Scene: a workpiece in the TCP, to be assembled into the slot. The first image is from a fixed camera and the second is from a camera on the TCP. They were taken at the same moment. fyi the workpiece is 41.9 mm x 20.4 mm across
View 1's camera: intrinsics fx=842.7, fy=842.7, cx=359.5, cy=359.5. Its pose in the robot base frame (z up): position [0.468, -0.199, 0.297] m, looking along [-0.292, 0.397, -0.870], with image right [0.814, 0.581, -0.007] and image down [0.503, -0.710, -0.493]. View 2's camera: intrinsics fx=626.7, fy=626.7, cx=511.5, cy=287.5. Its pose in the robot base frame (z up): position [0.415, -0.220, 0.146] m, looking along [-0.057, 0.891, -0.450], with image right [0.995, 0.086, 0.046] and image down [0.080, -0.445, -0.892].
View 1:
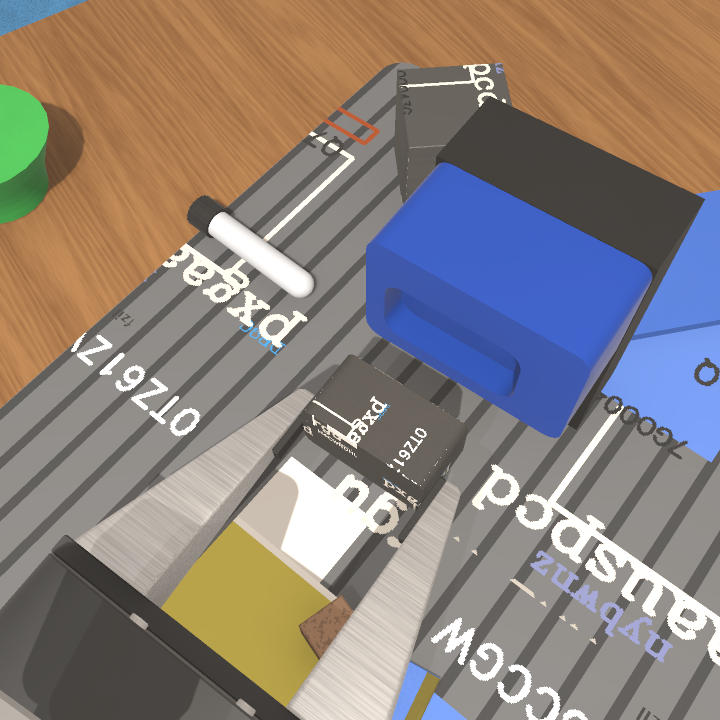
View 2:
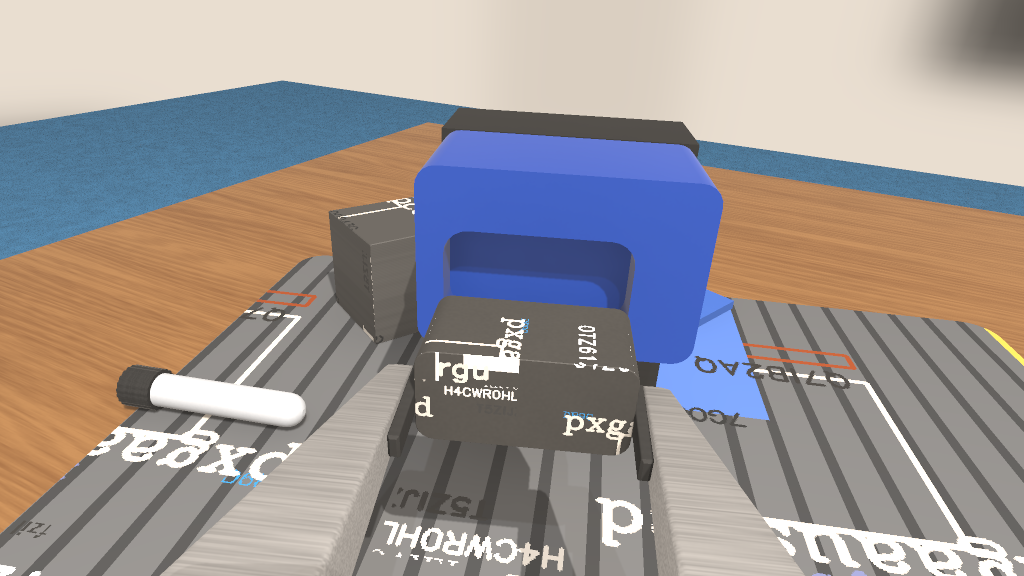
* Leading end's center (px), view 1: (405, 403)
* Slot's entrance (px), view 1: (448, 342)
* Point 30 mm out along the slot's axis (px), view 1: (393, 415)
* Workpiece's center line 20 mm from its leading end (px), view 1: (366, 454)
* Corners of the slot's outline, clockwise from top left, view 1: (385, 280), (524, 360), (510, 402), (383, 327)
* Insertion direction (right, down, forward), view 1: [0.58, -0.71, 0.40]
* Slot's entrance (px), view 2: (536, 284)
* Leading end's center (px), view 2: (530, 342)
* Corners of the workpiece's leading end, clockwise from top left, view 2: (437, 293), (632, 309), (620, 388), (437, 372)
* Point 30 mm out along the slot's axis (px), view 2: (529, 347)
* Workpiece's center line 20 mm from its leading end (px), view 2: (524, 396)
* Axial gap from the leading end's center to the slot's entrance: 23.5 mm
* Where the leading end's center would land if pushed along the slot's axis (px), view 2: (536, 294)
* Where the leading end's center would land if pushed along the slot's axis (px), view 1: (448, 347)
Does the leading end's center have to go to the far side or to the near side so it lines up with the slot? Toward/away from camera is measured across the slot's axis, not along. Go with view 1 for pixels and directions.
Near side
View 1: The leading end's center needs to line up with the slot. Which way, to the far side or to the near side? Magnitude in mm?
Near side, 2.5 mm
